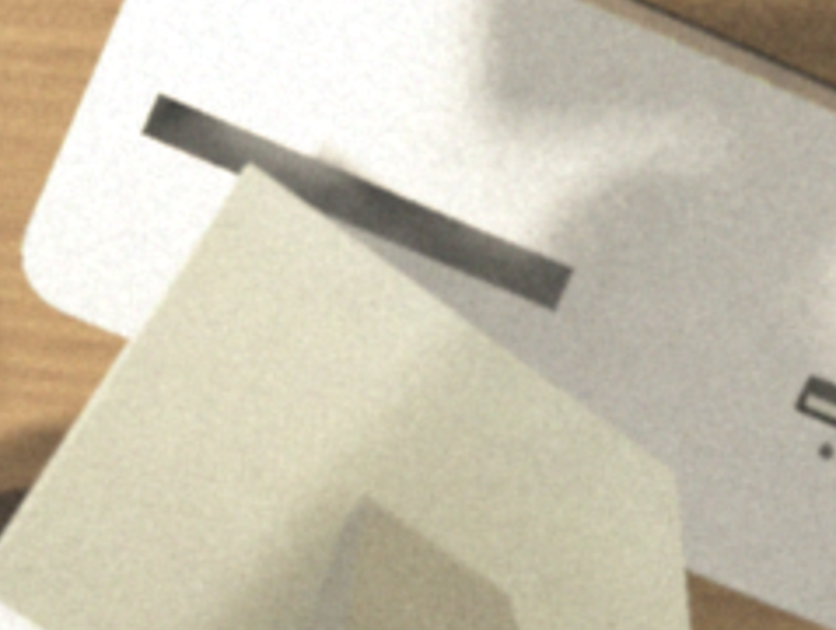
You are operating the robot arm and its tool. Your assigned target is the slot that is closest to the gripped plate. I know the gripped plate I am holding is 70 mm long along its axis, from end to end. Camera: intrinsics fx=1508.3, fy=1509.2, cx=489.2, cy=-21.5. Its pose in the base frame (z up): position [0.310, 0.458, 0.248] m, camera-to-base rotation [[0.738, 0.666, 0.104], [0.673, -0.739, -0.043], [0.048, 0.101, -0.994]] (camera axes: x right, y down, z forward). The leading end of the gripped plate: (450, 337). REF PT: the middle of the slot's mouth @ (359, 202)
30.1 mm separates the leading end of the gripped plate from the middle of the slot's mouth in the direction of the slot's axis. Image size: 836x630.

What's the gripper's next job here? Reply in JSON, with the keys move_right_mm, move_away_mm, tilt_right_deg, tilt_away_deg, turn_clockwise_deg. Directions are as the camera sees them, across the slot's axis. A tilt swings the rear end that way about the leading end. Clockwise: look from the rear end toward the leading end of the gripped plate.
{"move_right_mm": -10.8, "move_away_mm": -6.4, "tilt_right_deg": 6, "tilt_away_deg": -8, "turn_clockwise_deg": -13}
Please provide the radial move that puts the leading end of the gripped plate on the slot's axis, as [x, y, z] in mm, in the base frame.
[-12.4, -2.0, 0.0]
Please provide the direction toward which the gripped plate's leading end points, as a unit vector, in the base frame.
[0.00, 0.17, -0.99]
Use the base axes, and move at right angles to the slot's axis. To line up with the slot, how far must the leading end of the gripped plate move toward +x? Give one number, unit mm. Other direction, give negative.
-12
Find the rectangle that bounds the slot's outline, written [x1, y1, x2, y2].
[138, 89, 574, 311]
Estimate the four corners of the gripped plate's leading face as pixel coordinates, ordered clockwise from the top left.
(250, 162), (674, 471), (643, 506), (220, 200)
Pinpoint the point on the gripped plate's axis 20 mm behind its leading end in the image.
(429, 438)
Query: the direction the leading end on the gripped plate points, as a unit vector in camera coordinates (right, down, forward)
[0.07, -0.23, 0.97]
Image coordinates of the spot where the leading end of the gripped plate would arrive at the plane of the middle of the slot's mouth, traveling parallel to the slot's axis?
(444, 255)
